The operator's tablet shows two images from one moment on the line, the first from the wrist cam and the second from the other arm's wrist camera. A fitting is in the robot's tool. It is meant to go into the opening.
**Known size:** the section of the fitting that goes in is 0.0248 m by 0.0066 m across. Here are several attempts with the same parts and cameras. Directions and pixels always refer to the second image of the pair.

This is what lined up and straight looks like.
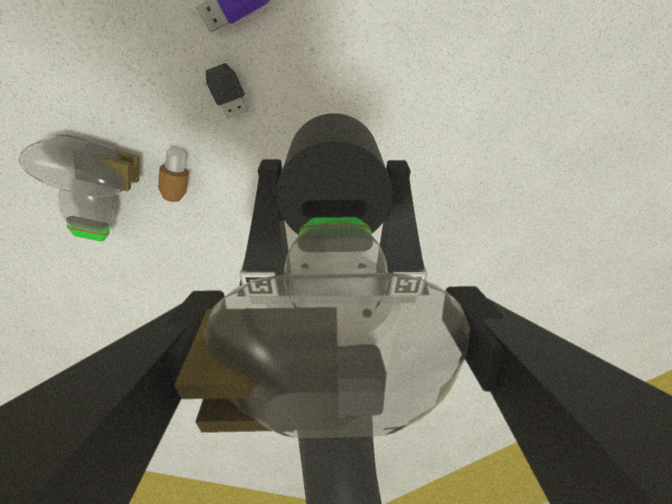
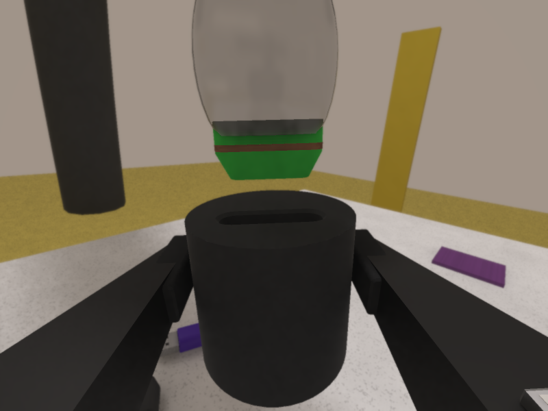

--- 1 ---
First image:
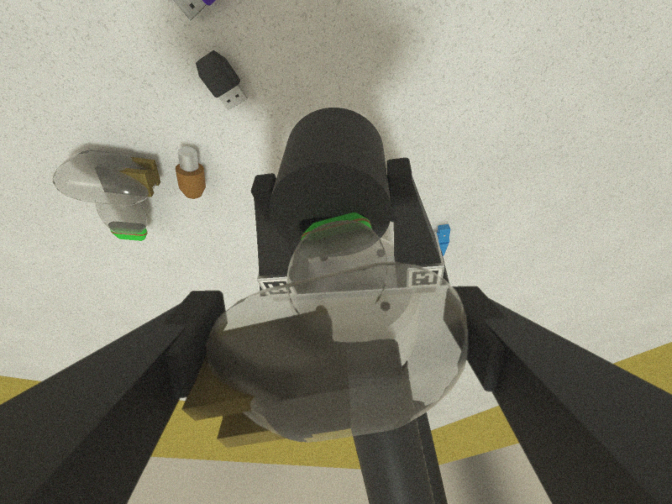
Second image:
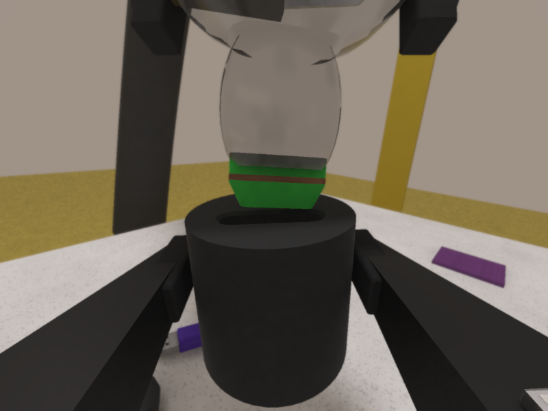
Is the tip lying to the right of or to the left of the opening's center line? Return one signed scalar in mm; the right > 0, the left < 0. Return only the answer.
1.5
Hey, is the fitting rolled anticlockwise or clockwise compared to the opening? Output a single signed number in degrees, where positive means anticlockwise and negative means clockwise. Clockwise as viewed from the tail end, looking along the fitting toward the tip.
7
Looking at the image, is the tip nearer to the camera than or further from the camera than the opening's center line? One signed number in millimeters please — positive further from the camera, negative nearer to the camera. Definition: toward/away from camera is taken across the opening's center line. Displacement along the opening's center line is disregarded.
2.4
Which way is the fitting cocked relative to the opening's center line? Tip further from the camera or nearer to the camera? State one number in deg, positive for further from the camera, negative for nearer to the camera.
-11
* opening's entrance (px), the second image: [271, 216]

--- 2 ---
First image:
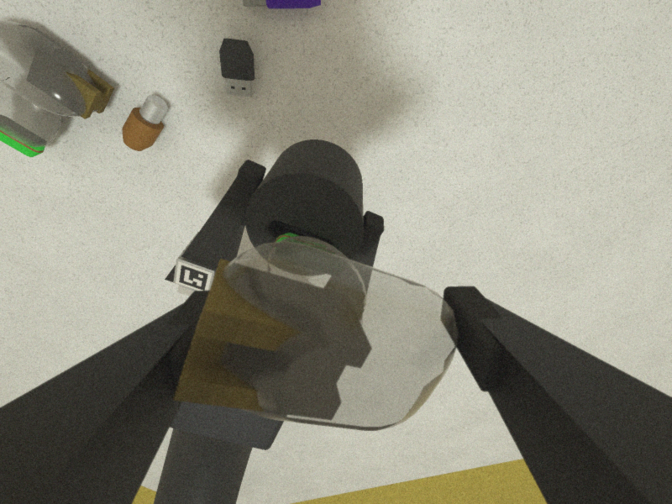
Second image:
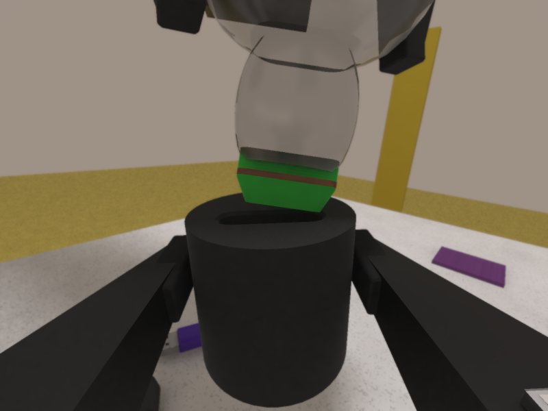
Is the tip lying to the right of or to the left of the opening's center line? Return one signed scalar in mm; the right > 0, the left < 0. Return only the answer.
2.9
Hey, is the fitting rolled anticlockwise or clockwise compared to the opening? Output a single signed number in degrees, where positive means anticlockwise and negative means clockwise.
-3
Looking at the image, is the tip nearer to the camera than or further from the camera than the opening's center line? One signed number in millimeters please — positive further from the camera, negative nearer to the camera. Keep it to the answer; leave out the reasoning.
0.2
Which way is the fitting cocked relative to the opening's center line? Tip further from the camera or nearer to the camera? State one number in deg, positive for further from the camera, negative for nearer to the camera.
-16
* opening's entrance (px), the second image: [271, 216]

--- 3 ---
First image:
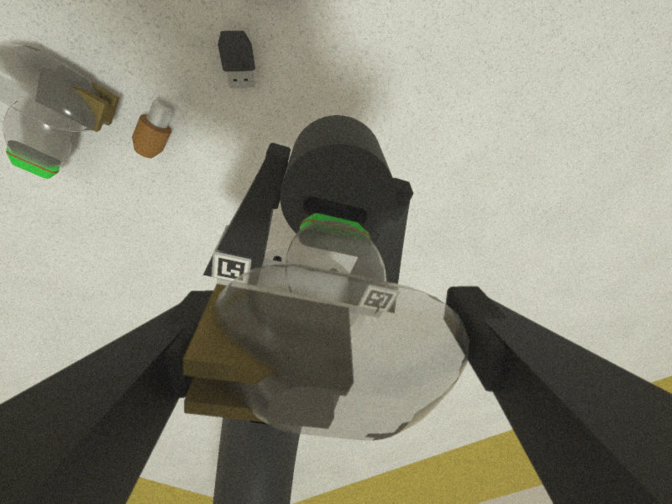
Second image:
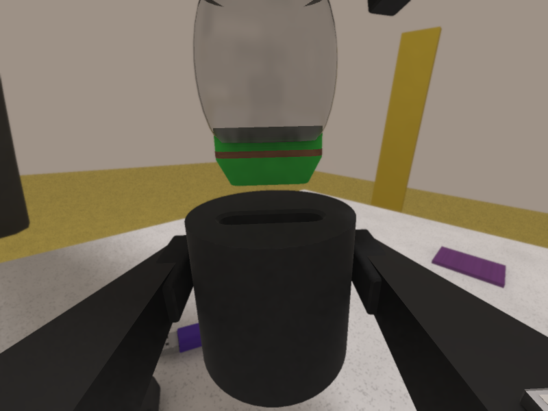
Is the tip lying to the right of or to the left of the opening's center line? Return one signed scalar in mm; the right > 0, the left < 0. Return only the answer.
0.0
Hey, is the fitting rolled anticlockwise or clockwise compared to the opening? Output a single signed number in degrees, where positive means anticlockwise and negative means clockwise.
0
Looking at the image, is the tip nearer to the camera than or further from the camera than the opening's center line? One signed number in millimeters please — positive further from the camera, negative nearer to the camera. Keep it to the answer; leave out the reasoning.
0.2
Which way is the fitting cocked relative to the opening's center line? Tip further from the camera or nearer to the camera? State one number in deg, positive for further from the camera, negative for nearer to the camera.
0
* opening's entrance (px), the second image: [271, 216]

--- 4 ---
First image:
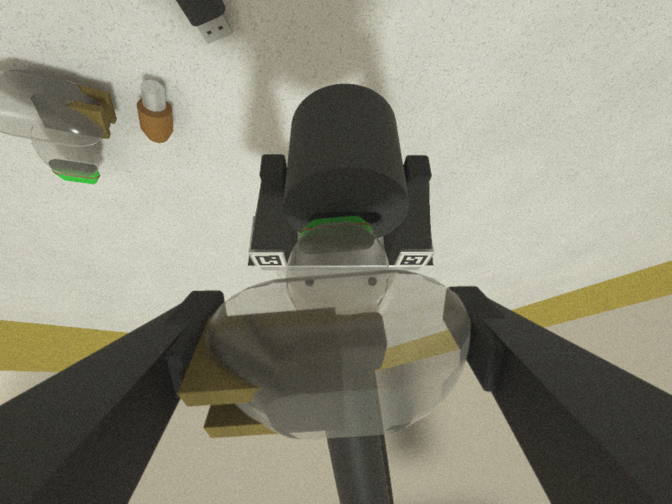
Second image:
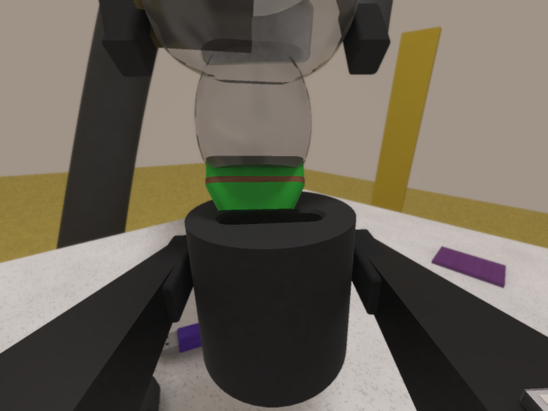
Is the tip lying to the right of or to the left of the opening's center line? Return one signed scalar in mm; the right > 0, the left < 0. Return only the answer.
-3.5
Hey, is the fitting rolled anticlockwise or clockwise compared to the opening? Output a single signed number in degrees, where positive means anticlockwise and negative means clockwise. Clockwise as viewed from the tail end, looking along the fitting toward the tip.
5
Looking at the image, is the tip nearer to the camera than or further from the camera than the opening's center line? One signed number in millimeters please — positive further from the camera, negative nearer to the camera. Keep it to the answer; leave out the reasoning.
0.3
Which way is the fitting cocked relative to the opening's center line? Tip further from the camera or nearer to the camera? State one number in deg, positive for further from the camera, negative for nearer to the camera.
-24
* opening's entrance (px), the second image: [271, 216]
